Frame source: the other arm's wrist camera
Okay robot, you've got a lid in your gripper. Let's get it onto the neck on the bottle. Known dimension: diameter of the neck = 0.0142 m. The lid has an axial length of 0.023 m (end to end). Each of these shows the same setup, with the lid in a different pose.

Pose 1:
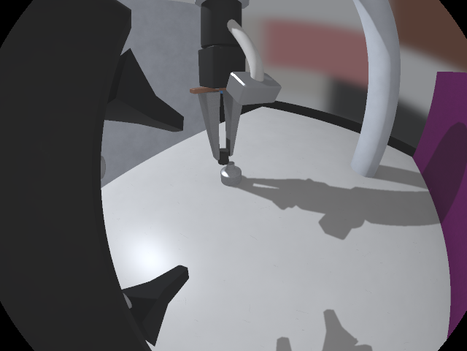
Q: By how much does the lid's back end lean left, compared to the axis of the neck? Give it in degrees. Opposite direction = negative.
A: -2

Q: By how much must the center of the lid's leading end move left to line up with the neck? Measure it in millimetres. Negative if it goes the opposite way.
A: -12.1

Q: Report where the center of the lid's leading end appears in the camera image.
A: (223, 162)

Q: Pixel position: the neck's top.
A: (230, 163)

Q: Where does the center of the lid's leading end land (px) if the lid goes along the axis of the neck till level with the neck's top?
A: (223, 162)

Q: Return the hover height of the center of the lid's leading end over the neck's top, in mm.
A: 1.5 mm

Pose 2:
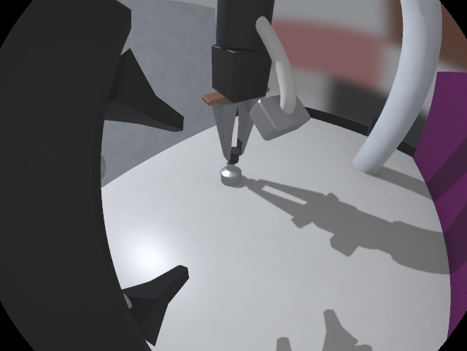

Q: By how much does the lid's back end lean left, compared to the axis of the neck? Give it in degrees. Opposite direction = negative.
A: -4

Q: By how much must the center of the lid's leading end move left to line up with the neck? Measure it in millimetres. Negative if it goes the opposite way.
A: 4.8

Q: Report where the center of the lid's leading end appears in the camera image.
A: (233, 160)

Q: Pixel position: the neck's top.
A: (230, 163)

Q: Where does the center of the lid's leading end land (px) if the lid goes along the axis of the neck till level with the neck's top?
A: (233, 162)

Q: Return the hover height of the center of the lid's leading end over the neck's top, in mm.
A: 4.7 mm

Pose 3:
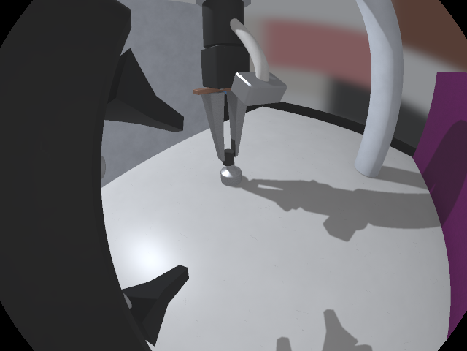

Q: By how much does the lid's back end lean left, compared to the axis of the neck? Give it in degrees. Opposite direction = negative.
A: -2

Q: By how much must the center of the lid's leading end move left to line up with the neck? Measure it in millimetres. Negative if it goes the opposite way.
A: -4.1

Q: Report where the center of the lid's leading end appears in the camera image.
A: (228, 163)

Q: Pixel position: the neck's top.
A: (230, 163)

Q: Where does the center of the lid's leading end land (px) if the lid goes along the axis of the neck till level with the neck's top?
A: (228, 163)

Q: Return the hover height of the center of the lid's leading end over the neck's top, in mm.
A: 1.4 mm

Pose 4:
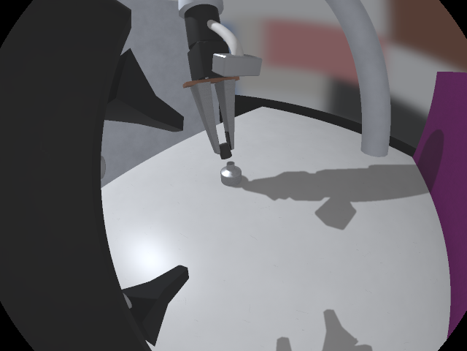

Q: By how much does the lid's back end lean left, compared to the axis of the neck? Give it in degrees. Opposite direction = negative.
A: 14

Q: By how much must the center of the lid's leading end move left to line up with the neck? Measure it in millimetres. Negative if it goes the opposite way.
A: -6.0

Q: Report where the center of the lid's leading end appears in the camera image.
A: (226, 157)

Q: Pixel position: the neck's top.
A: (230, 163)

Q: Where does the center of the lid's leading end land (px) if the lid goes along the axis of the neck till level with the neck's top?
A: (227, 164)

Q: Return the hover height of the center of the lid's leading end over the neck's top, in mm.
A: 14.1 mm

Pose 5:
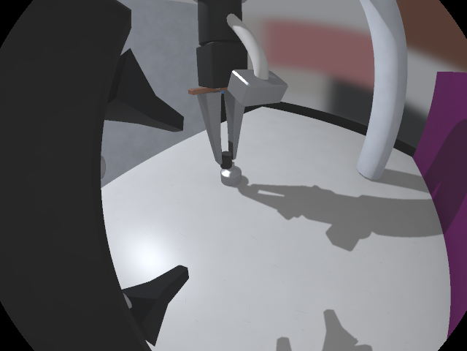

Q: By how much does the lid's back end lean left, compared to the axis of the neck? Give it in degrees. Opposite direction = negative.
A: 0

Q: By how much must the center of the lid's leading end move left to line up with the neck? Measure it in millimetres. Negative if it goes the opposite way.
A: -7.4

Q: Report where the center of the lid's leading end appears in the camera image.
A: (226, 166)

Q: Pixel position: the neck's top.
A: (230, 163)

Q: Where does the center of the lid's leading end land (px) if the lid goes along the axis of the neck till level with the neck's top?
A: (226, 167)

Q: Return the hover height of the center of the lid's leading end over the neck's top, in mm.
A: 4.0 mm
